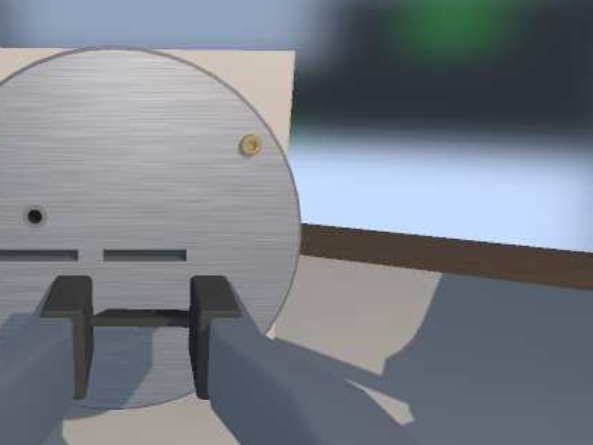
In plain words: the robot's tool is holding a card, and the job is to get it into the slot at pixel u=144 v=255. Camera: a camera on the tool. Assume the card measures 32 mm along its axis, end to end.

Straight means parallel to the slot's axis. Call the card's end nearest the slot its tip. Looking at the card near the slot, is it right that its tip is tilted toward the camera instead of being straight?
No
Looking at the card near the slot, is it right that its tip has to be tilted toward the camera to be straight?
Yes
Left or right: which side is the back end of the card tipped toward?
Left
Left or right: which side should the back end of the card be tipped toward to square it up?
Right
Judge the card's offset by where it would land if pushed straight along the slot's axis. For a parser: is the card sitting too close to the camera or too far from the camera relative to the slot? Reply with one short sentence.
It is too far from the camera.
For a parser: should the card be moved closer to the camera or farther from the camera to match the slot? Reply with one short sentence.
It should be moved closer to the camera.
